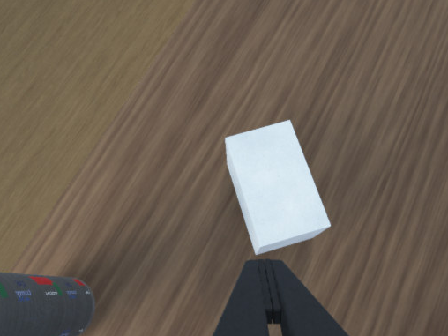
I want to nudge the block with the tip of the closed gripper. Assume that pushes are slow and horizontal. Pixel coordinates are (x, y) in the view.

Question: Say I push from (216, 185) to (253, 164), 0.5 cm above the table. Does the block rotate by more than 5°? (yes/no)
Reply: yes
